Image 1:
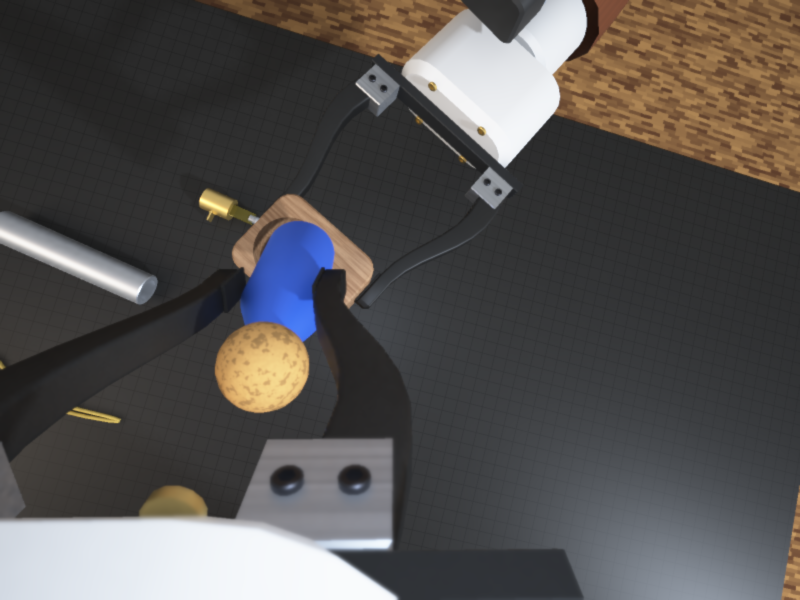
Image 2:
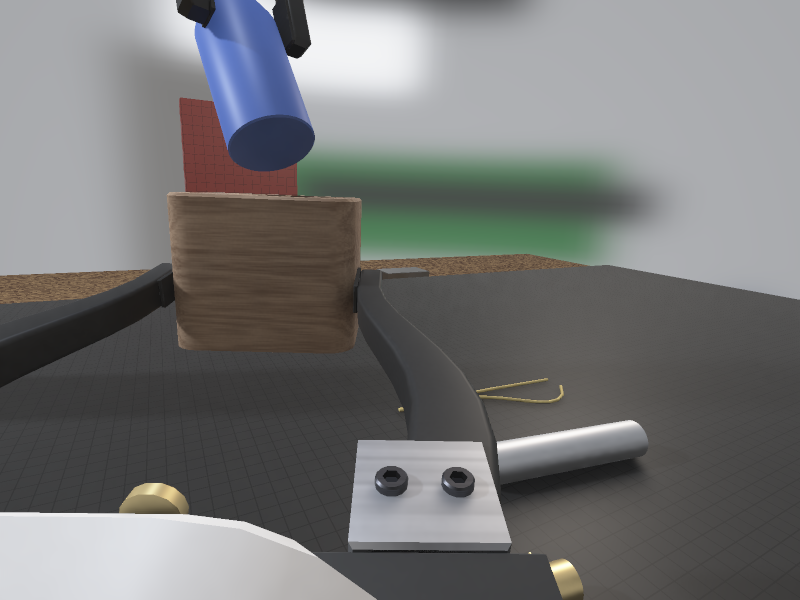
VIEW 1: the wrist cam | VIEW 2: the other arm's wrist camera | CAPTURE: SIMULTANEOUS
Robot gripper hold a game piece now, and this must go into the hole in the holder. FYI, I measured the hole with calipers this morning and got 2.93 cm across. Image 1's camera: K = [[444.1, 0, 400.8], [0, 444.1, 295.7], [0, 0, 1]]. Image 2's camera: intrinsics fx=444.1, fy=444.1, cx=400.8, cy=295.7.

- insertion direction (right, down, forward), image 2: [-0.04, 0.97, 0.23]
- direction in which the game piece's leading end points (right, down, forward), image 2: [0.34, 0.91, -0.24]
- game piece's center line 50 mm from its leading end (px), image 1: x=278, y=320

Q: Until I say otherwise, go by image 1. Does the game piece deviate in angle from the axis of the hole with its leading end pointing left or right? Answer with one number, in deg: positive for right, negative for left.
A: 2

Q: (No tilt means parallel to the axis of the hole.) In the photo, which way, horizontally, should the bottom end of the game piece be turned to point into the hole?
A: Left
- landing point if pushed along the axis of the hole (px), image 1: x=305, y=257

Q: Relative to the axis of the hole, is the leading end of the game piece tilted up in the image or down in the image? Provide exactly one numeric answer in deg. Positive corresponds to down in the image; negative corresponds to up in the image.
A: -35
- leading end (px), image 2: x=273, y=146
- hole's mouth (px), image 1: x=288, y=250
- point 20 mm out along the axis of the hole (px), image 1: x=280, y=241
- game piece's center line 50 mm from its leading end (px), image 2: x=232, y=19
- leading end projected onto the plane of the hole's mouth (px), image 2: x=274, y=195
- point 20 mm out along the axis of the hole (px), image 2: x=299, y=129
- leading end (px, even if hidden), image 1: x=301, y=251

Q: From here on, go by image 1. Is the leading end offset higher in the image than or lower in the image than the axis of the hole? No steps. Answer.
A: lower

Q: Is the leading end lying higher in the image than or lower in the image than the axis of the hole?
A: lower

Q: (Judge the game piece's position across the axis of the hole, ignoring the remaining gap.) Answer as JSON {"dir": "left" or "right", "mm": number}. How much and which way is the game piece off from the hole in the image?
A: {"dir": "right", "mm": 7.5}

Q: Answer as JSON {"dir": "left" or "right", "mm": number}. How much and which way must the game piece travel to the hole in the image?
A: {"dir": "left", "mm": 7.5}
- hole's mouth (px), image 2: x=300, y=196

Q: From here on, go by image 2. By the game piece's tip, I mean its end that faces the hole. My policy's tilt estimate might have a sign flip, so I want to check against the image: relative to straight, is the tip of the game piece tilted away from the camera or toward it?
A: The tip is tilted toward the camera.

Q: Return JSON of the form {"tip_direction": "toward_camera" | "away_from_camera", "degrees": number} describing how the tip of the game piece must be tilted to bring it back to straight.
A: {"tip_direction": "away_from_camera", "degrees": 32}
